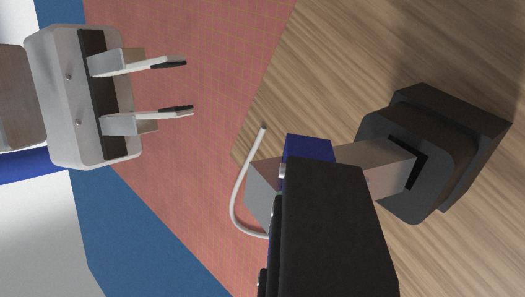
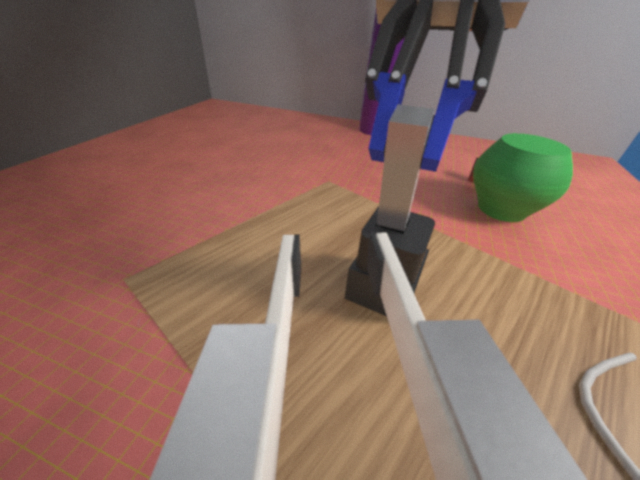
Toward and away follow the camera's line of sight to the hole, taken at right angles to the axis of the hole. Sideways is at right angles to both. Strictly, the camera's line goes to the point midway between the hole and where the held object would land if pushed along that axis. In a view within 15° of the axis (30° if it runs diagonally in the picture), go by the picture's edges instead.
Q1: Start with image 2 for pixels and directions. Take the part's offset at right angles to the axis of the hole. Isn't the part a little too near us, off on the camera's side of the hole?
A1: Yes

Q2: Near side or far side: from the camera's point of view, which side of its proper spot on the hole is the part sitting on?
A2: Near side

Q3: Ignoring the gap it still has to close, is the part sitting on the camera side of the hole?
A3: Yes

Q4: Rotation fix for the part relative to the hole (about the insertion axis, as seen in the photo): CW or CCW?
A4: CW

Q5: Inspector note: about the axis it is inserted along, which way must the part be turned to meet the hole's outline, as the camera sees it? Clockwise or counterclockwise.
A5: clockwise

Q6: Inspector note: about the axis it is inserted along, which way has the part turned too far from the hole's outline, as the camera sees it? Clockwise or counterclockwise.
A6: counterclockwise

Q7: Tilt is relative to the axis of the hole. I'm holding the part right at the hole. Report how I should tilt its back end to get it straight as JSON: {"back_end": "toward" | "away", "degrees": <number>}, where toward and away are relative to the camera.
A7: {"back_end": "away", "degrees": 12.1}

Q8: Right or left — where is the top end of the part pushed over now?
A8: It is pushed over to the left.

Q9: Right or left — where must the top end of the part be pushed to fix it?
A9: It must be pushed to the right.

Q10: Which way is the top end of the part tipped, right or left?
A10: It's tipped left.
